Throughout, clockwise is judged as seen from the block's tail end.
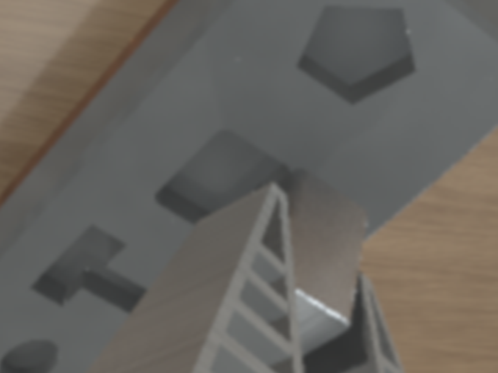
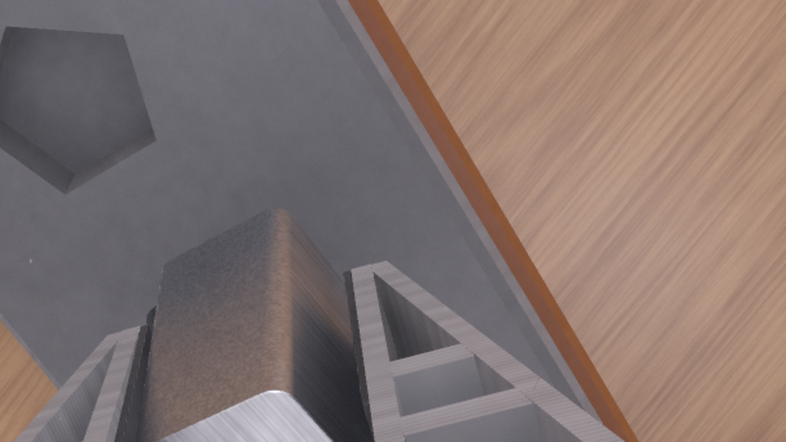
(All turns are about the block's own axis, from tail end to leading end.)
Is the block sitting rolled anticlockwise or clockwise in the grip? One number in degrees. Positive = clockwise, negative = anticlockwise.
-16
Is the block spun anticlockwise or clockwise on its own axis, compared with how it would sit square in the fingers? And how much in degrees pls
anticlockwise, 16 degrees
